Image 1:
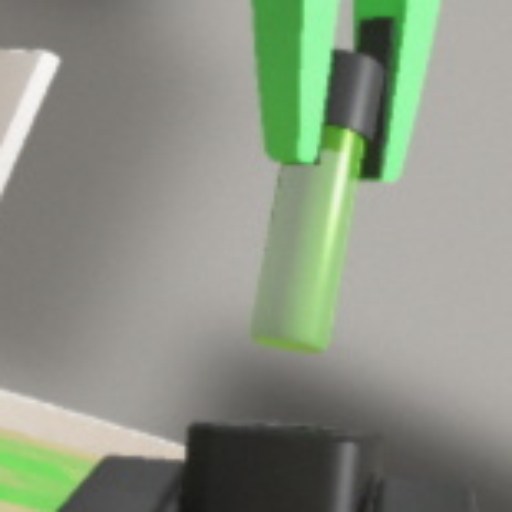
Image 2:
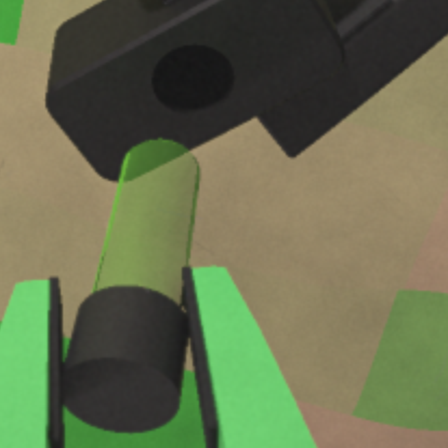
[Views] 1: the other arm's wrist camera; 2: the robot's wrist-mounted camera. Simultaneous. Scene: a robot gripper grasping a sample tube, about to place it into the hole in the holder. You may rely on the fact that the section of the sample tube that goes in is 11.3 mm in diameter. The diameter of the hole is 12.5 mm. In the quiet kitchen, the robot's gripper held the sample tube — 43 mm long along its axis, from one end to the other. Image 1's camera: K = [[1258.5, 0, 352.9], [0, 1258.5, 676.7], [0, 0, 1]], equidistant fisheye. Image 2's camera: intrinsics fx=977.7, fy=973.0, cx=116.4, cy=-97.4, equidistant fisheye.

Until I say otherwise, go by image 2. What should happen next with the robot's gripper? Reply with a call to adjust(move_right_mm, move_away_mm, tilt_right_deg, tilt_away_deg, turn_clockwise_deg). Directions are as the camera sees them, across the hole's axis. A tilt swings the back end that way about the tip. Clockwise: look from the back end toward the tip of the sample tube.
adjust(5.5, -7.6, 8, 0, 0)
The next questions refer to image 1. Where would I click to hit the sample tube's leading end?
(287, 345)
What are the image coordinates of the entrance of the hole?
(300, 427)
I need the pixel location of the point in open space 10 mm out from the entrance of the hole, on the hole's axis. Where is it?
(307, 354)
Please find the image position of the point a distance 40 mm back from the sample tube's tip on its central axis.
(335, 86)
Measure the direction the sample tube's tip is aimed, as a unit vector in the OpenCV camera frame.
[-0.17, 0.98, 0.10]
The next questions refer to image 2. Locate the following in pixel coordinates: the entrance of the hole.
(193, 80)
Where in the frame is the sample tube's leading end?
(162, 167)
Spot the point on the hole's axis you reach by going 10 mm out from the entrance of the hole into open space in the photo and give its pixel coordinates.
(197, 116)
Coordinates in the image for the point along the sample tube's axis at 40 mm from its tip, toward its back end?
(123, 375)
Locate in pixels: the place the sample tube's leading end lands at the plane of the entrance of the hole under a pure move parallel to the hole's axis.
(160, 124)
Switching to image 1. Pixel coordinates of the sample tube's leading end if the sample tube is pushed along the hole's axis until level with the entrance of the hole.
(279, 423)
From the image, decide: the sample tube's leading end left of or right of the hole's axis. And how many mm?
left, 2.9 mm
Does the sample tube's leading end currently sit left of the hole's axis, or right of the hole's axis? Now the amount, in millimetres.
left, 2.9 mm
